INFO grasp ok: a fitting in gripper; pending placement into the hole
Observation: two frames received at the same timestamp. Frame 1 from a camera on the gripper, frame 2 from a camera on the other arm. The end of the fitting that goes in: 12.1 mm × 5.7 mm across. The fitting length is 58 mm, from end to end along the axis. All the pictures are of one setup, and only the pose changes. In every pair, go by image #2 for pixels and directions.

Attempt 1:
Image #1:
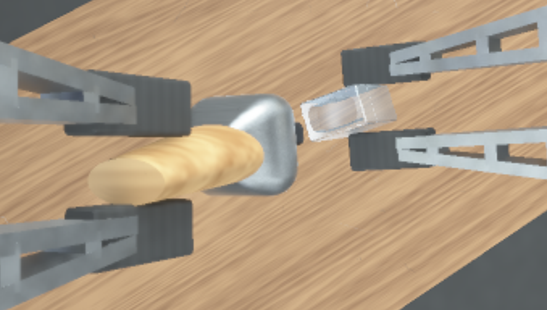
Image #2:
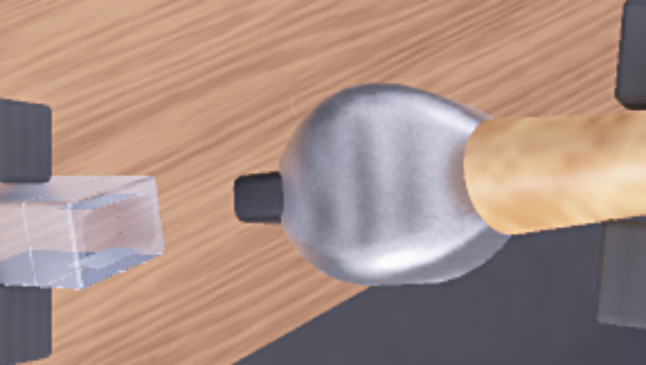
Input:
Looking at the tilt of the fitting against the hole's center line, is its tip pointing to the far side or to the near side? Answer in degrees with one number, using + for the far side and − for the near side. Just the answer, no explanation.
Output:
1
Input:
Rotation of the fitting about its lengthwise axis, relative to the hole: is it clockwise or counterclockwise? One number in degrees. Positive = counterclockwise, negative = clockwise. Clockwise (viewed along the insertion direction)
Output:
-16
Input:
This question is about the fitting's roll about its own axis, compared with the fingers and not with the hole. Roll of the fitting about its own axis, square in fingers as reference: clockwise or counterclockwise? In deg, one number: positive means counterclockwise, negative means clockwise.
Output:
0
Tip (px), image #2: (260, 200)

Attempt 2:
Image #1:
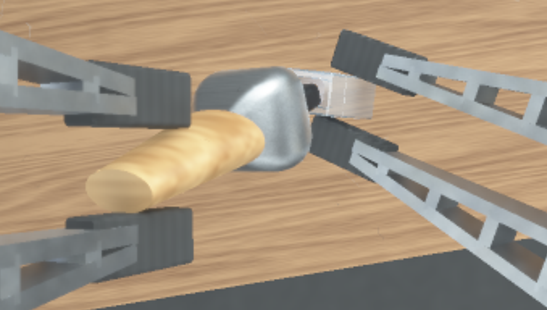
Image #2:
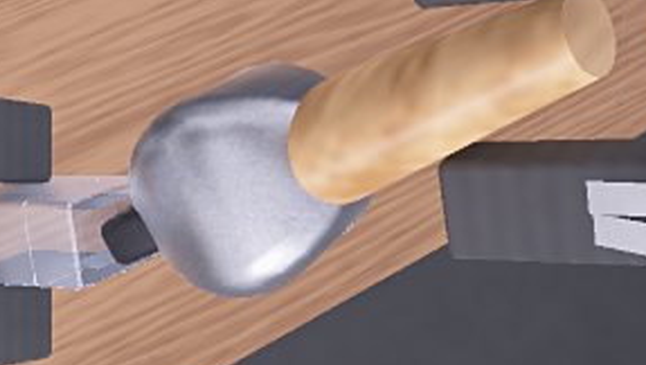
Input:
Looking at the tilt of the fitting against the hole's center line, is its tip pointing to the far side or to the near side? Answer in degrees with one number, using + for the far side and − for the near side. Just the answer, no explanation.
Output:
7
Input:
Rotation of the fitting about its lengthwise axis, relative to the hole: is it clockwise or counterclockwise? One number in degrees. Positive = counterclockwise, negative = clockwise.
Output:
8
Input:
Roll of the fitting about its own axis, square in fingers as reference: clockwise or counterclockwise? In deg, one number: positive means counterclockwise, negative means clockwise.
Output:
0
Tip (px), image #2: (136, 229)

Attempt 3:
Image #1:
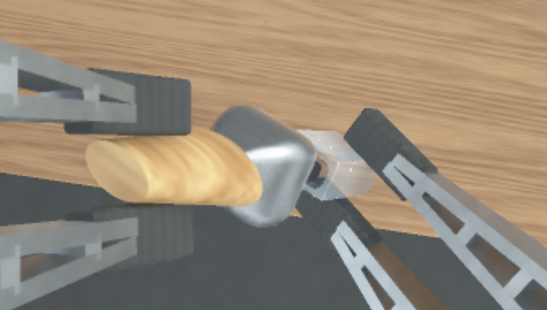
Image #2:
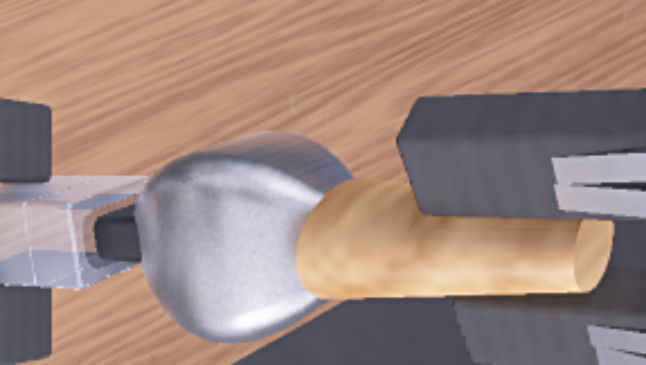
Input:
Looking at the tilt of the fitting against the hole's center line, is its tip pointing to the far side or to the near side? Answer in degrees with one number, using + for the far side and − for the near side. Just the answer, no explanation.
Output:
0
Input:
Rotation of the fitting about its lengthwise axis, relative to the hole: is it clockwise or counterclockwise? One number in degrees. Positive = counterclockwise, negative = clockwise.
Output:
0
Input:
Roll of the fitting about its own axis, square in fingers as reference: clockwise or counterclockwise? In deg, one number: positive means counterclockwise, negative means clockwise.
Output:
-29
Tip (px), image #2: (125, 228)

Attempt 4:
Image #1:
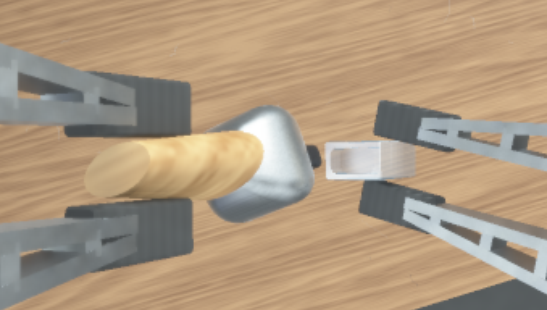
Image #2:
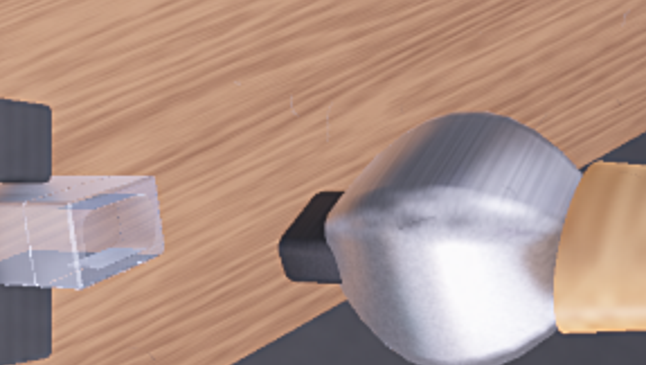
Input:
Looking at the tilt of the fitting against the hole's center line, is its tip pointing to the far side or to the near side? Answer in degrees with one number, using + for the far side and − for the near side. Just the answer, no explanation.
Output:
0
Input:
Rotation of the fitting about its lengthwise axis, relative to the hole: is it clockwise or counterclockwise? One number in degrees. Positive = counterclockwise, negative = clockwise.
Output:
19
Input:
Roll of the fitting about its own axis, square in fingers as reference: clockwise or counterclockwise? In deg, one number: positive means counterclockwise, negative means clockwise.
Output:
19
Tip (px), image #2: (304, 235)
